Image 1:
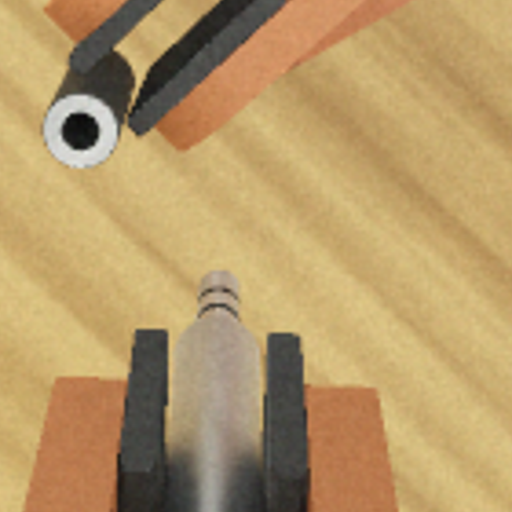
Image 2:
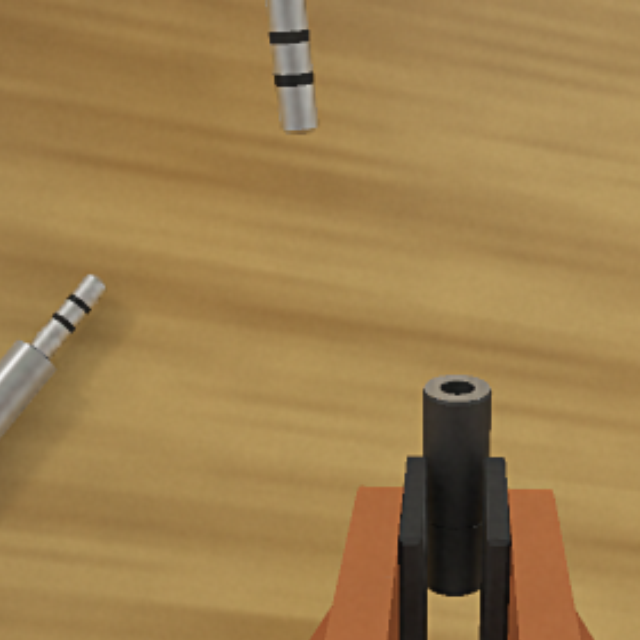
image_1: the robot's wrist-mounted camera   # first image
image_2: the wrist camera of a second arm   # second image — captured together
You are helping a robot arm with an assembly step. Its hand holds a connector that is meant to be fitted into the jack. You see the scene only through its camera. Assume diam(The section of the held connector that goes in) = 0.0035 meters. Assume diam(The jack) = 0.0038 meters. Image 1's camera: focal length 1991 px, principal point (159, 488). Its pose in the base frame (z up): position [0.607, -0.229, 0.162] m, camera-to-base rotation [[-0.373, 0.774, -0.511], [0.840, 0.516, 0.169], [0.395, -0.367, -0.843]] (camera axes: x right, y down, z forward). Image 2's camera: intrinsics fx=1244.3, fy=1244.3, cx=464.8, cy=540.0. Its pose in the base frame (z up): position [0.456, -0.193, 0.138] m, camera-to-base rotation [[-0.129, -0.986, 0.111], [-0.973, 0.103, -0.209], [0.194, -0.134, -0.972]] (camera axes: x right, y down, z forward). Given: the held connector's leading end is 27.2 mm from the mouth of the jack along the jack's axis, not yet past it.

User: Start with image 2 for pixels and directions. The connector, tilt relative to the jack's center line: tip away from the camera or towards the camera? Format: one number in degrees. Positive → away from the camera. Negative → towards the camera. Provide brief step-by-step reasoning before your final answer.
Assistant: Tip at (300, 132)
10 mm back along its center line: (286, 13)
If it were straight, that would be at (294, 14)
The difference has a component of 1.0 px away from the camera
At about 1.81 px/mm, that's 1.0 / 1.81 = 0.6 mm
Its tail end leans asin(0.6 / 10) = 3° that way, so its tip points towards the camera
Answer: -3

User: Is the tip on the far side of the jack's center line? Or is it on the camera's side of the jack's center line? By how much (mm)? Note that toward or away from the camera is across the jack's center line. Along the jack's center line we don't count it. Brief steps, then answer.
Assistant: Image 2: tip at (300, 132), jack at (457, 388)
Image 1: tip at (219, 286), jack at (80, 131)
Let g be the gap along the axis, d the offset away from image 2's camera, and s the offset to the right in image 2
s ≈ -14.9 mm
In image 2 it looks 22.8 mm out along the axis: 0.92 g + 0.4 d + 0.02 s = 22.8
In image 1 it looks 7.4 mm out along the axis: 0.24 g + 0.91 d - 0.34 s = 7.4
Solving: g = 27.1 mm, d = -4.6 mm
Answer: 4.6 mm to the camera's side

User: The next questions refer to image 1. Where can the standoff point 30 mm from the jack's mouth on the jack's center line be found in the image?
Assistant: (47, 213)

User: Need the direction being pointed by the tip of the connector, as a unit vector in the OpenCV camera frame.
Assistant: [0.04, -0.47, 0.88]

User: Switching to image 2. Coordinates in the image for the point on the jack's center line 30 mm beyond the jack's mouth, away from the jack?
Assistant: (461, 91)

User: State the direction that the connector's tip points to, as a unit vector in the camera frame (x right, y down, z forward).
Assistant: [0.06, 0.88, 0.46]

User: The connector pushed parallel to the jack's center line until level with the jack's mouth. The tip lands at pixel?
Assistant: (313, 406)

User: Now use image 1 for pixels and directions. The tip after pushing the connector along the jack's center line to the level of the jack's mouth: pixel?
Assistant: (226, 203)

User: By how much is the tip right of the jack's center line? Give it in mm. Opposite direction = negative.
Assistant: 13.9
